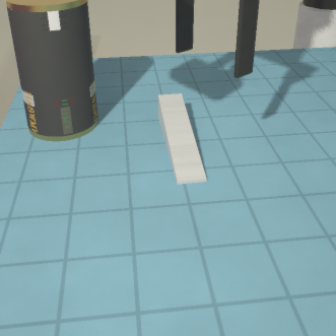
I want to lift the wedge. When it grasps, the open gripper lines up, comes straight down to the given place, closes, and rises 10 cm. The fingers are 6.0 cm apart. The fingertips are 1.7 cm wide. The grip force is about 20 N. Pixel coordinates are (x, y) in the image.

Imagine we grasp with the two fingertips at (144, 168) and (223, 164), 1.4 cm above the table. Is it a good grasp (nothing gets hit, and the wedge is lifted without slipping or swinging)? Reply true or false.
false
